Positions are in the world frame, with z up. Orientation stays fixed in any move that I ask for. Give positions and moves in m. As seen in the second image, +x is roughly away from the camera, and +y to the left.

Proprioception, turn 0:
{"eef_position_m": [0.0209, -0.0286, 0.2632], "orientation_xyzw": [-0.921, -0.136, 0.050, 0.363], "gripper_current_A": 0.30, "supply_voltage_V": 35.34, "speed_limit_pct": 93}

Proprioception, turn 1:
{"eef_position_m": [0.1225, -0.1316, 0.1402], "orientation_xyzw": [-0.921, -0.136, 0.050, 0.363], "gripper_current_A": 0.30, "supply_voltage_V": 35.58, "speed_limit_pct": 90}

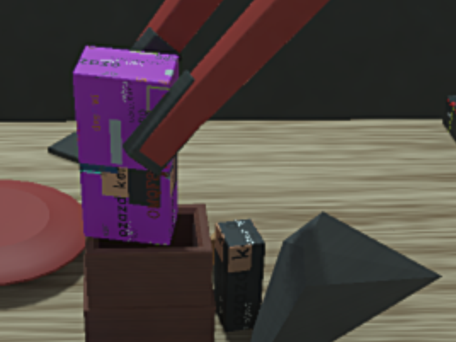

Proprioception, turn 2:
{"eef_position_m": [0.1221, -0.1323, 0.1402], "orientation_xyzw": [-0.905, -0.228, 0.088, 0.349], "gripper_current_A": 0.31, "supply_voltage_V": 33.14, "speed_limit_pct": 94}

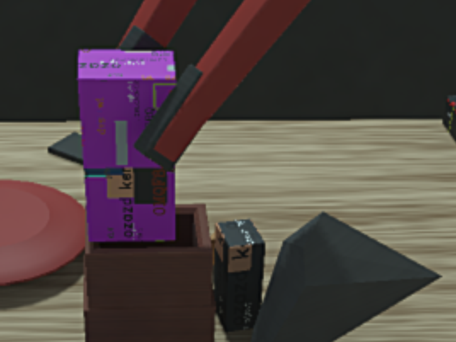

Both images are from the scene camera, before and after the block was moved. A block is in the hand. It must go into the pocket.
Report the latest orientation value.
[-0.905, -0.228, 0.088, 0.349]
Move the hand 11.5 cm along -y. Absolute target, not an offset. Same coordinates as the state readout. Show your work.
Now at [0.1221, -0.1323, 0.1402]
Move by [0.0000, -0.1150, 0.0000]
x: 0.1221 + 0.0000 = 0.1221
y: -0.1323 - 0.1150 = -0.2473
z: 0.1402 + 0.0000 = 0.1402
So: [0.1221, -0.2473, 0.1402]
